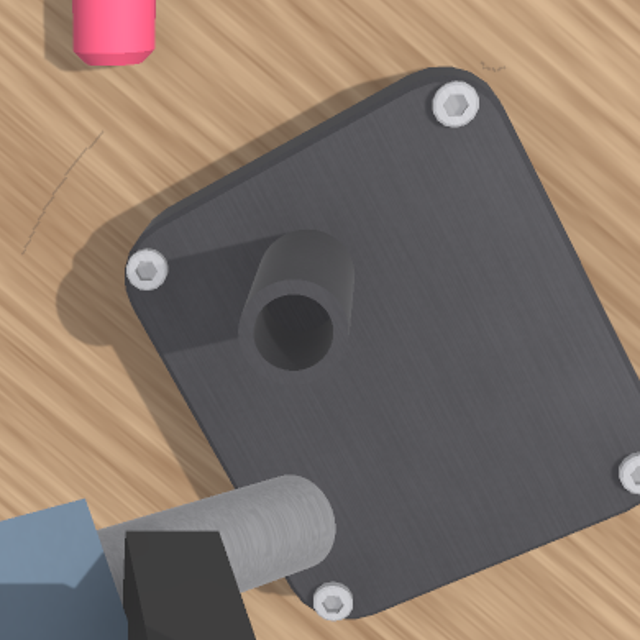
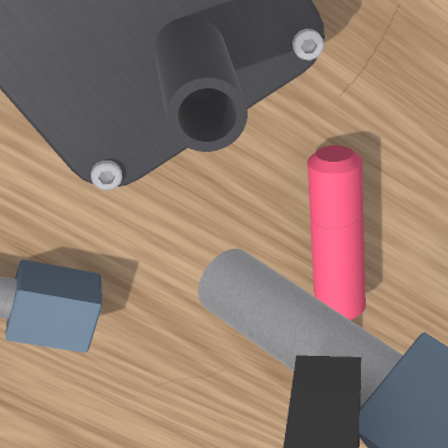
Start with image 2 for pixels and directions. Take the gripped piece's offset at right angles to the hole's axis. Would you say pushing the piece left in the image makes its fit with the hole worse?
Yes
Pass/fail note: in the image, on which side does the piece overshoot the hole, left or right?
Left
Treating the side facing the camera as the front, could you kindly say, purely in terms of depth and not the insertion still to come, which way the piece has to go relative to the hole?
Toward the back
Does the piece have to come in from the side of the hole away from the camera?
No
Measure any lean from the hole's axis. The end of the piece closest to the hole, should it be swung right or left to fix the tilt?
It should be swung right.
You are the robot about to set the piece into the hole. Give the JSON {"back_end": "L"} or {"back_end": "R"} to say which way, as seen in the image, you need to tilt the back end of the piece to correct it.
{"back_end": "L"}
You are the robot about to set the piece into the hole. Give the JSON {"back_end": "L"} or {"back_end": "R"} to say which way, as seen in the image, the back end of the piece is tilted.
{"back_end": "R"}
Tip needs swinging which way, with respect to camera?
Away from the camera.
